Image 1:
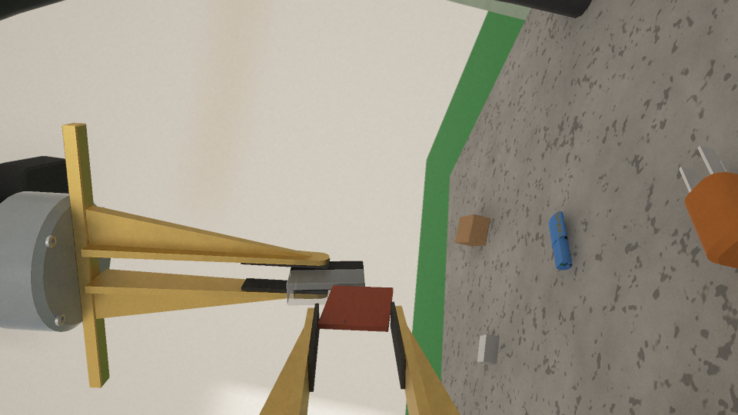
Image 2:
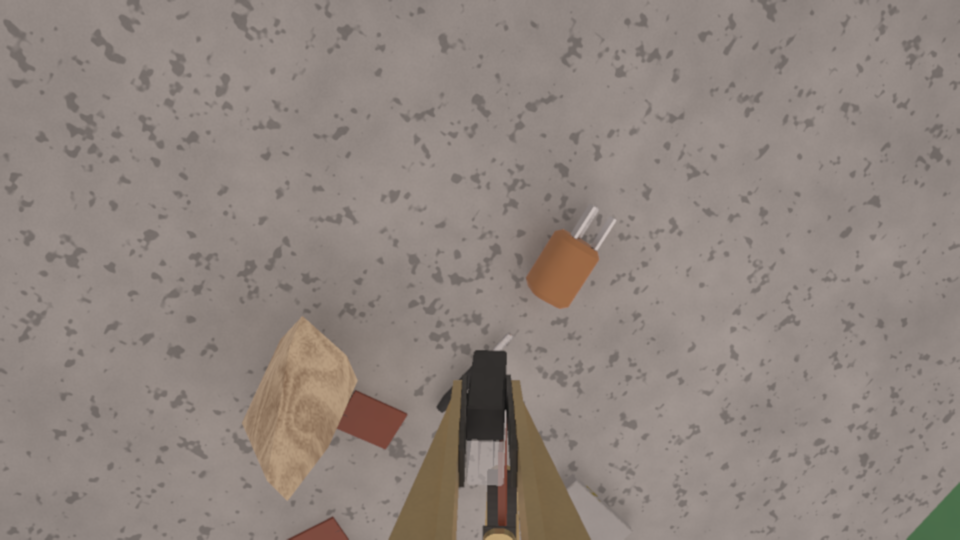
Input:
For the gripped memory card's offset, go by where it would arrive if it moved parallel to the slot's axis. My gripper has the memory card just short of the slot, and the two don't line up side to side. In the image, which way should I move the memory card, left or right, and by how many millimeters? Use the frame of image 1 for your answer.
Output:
Left, 14.8 mm

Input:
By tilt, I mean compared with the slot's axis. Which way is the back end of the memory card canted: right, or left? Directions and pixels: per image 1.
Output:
It's canted left.

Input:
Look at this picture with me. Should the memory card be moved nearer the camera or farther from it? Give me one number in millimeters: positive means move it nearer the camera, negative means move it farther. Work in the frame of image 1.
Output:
-4.3 mm
